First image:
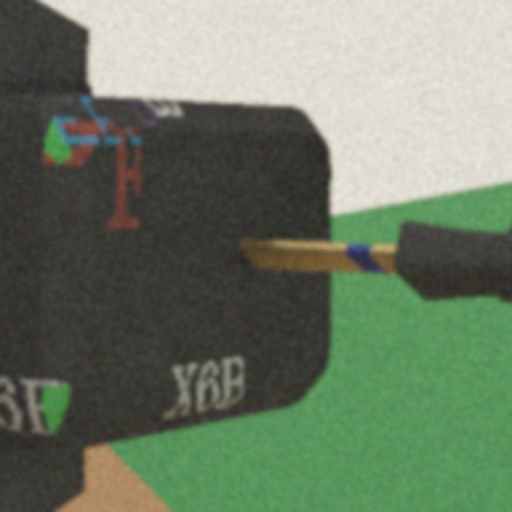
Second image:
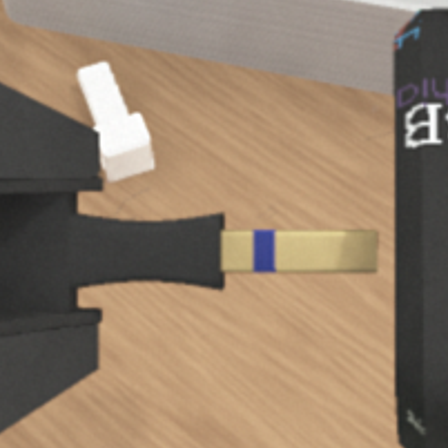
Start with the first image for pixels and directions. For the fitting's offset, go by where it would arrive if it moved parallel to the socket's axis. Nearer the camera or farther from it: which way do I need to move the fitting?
Farther from it.
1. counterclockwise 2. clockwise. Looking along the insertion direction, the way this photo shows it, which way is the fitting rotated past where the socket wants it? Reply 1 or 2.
2
